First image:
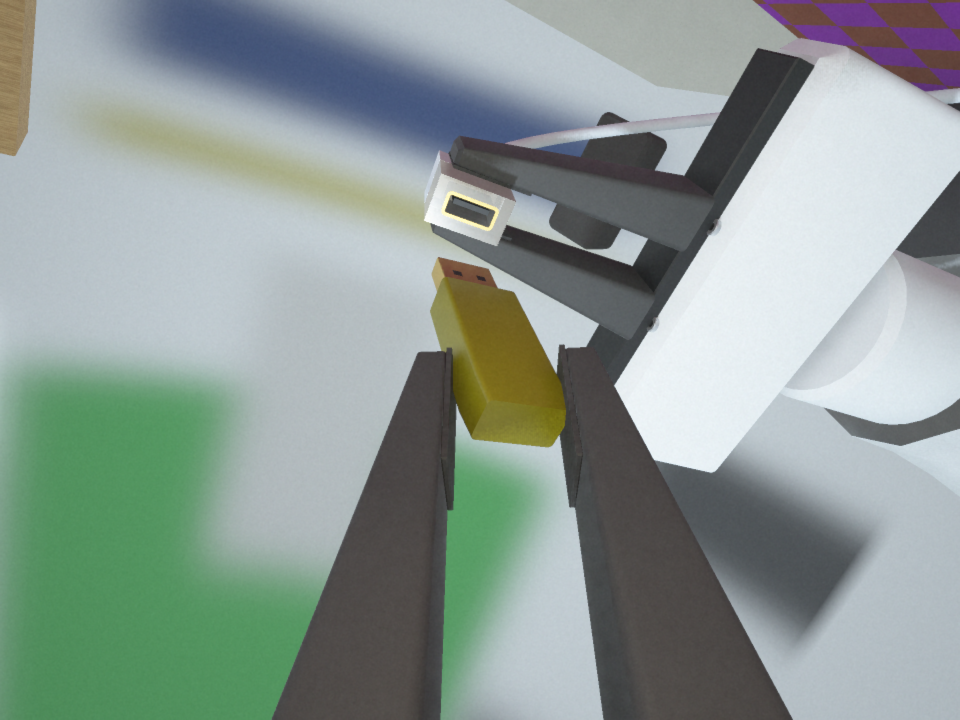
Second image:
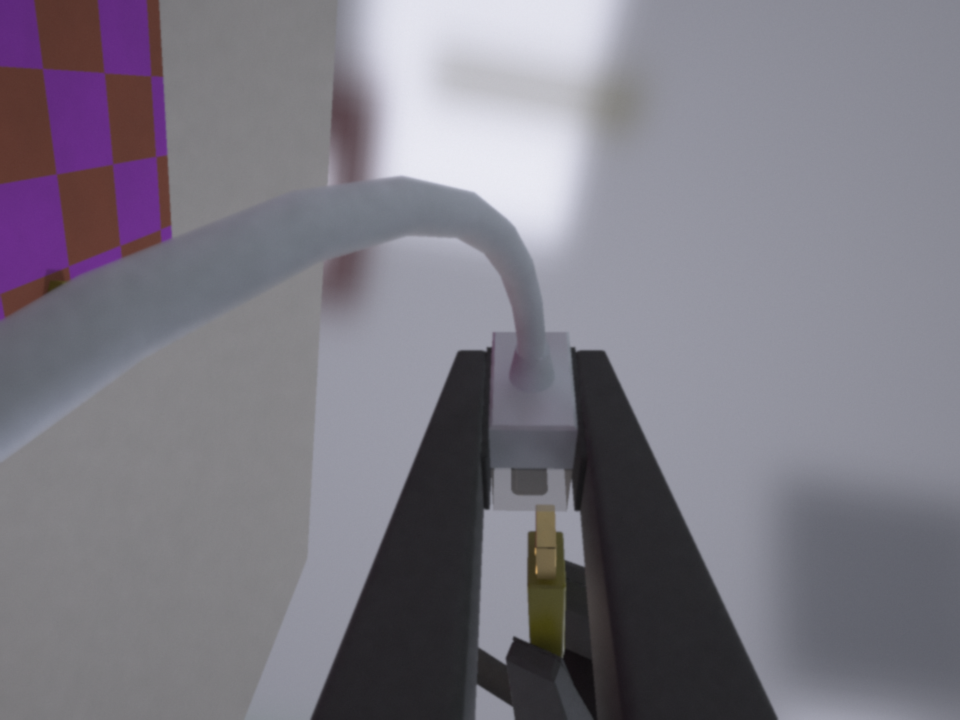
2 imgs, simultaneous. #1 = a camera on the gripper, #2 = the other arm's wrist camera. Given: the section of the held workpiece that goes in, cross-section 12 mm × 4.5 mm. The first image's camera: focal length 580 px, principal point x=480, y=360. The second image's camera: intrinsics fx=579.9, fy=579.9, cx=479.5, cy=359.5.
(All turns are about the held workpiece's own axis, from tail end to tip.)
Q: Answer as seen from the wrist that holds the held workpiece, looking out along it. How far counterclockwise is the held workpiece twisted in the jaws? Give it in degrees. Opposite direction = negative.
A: -23

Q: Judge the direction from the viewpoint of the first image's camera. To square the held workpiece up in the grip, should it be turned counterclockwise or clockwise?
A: counterclockwise

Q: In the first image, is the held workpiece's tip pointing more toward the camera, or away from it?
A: away

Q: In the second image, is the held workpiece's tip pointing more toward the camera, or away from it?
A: toward
